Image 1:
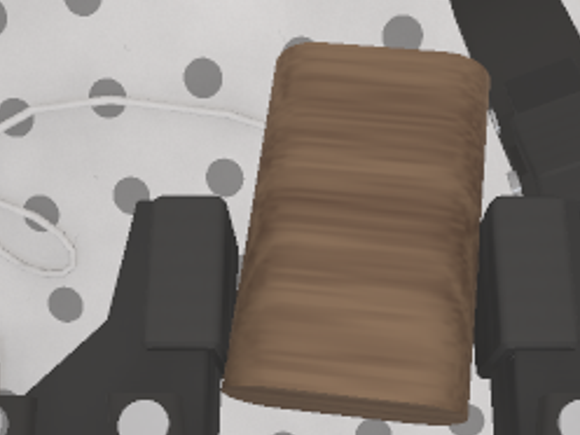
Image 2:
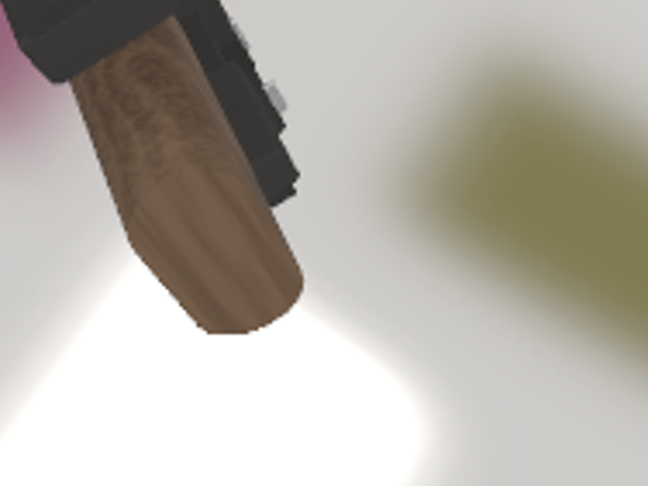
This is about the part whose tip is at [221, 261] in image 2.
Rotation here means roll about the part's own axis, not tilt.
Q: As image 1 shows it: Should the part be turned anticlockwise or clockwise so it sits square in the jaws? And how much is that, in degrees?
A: Clockwise, 3°
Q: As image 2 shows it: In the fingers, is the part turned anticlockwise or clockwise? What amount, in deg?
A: Clockwise, 3°
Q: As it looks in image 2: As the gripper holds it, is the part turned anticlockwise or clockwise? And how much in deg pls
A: Clockwise, 3°
